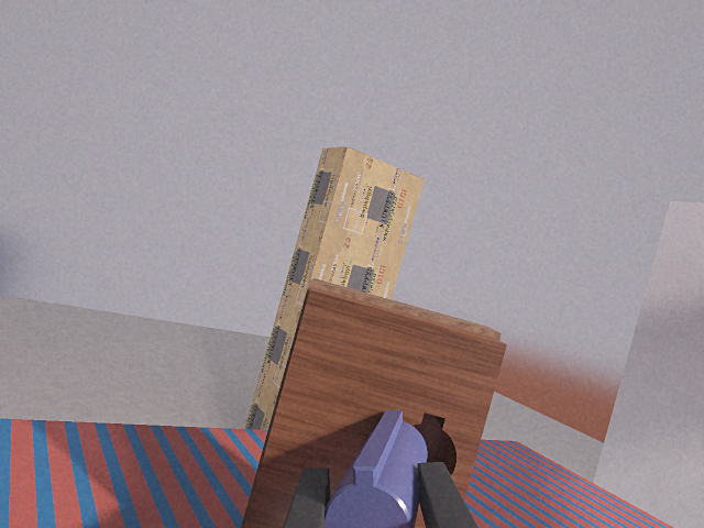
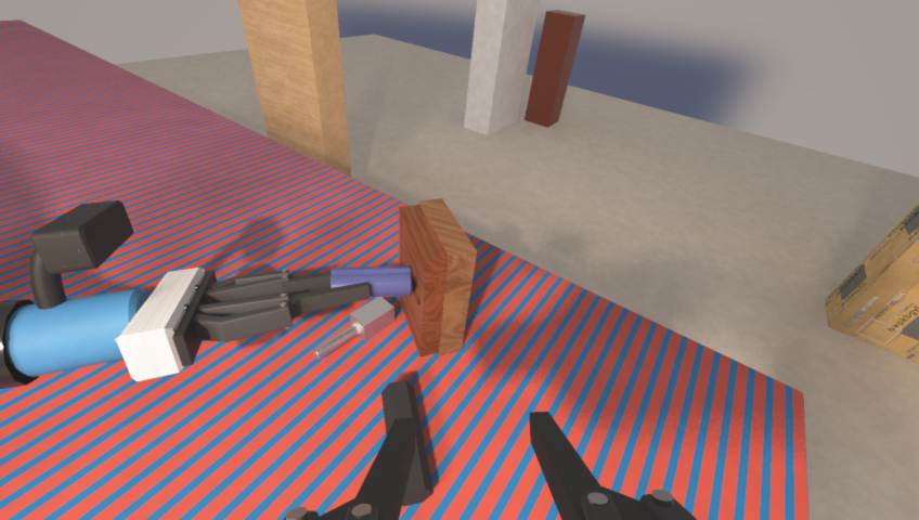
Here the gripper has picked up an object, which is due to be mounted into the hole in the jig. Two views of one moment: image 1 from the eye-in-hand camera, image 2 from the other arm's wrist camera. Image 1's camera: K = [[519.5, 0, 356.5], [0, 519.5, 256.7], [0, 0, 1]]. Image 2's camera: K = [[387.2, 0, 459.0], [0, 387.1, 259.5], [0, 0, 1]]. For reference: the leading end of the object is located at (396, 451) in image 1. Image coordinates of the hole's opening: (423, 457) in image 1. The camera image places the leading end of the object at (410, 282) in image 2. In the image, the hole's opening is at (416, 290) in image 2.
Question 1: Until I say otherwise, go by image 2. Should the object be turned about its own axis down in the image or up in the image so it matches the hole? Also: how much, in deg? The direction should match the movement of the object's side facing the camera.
Down, 18°
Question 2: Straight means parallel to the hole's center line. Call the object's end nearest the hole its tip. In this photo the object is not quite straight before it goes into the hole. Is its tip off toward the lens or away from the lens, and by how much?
Toward the lens, 8°
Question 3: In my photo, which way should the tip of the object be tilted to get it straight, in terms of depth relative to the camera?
Away from the camera
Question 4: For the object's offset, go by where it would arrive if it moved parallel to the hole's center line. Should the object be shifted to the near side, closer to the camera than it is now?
Yes
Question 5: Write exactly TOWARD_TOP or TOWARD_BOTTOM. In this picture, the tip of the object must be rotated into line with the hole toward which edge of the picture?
TOWARD_TOP
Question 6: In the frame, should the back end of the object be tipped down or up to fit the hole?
down
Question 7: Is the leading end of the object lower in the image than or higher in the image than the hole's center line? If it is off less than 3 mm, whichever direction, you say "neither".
Higher
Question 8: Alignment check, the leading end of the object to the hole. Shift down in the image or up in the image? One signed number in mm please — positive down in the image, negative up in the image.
7.5
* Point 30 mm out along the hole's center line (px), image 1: (435, 494)
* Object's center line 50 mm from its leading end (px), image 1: (375, 506)
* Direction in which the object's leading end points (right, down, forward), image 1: [0.19, 0.07, 0.98]
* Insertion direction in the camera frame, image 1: [0.00, 0.01, 1.00]
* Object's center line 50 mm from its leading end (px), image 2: (349, 284)
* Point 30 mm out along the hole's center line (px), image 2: (380, 297)
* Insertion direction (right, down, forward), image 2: [0.93, -0.16, 0.34]
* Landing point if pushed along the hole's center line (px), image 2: (413, 282)
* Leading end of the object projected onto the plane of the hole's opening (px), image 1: (395, 448)
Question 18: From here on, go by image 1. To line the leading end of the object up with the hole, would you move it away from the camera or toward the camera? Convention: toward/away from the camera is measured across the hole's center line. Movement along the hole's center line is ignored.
Away
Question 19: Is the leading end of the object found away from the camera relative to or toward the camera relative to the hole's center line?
Toward
